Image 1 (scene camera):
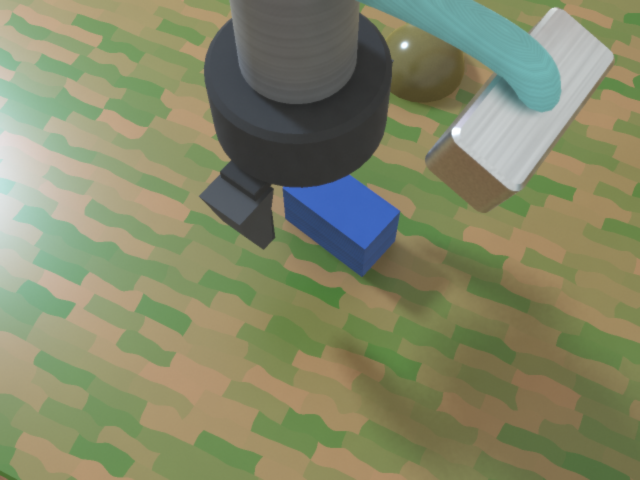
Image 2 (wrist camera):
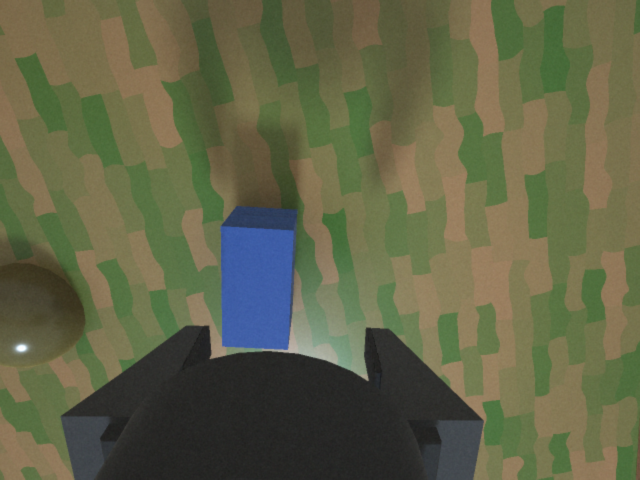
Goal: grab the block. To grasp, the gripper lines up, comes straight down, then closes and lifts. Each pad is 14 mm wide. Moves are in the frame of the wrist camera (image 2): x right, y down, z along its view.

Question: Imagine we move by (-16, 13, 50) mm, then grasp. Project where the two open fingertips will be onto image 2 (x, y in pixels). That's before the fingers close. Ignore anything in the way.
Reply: (205, 340) and (323, 342)

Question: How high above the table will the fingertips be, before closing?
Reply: 10 mm

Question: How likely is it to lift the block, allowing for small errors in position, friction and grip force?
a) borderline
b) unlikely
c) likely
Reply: b
